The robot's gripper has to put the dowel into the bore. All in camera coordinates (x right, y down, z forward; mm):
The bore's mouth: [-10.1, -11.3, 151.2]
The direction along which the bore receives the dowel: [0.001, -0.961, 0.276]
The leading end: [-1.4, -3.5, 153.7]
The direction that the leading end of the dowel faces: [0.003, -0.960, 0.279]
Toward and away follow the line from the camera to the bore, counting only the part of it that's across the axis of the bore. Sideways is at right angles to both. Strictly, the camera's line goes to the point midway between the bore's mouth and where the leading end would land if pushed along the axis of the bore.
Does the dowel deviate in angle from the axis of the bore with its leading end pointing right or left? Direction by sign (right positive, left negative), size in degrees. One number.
0
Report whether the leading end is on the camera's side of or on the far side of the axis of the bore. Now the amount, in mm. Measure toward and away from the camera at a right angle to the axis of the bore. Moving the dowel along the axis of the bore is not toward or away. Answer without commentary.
far side, 4 mm
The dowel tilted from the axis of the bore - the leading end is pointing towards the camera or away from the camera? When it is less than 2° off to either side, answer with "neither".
neither
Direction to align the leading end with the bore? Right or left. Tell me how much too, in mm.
left, 9 mm
